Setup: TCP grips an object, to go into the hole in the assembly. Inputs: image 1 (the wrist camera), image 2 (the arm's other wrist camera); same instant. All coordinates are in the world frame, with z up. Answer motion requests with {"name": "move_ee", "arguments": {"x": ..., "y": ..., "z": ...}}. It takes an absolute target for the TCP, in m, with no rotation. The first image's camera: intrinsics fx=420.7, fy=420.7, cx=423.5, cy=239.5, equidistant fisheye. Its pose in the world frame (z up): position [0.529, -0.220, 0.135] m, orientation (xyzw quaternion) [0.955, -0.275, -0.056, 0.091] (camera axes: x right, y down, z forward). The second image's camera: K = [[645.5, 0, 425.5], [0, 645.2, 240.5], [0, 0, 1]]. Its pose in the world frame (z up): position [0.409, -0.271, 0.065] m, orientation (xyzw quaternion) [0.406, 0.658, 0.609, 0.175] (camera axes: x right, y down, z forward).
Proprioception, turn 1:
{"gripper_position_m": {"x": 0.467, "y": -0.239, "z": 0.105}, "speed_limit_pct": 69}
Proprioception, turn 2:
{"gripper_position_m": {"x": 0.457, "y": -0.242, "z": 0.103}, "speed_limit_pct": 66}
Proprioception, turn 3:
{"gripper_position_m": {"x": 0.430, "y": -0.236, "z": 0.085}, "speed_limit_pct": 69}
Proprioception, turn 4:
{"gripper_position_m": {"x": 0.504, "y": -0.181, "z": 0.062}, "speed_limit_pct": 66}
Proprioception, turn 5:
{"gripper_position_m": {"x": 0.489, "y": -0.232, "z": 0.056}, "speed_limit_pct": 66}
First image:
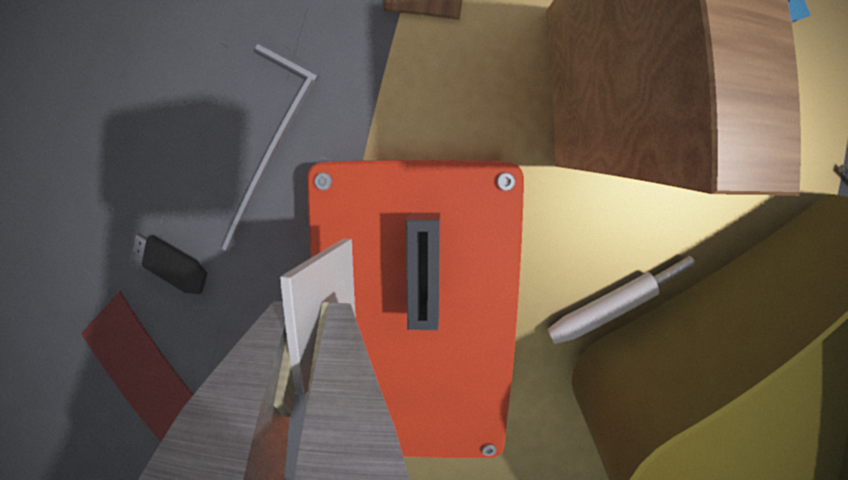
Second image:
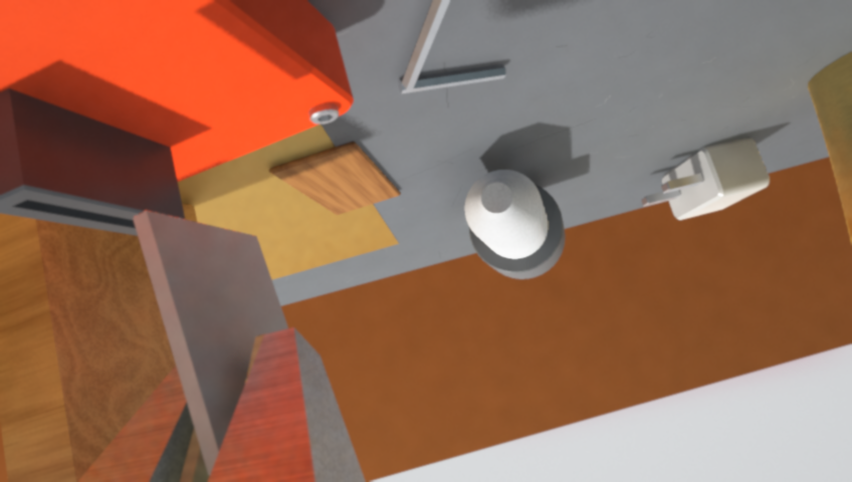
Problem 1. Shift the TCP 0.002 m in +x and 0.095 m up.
{"name": "move_ee", "arguments": {"x": 0.491, "y": -0.232, "z": 0.151}}
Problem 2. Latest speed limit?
66%
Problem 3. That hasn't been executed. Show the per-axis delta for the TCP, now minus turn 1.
{"x": 0.022, "y": 0.007, "z": -0.049}
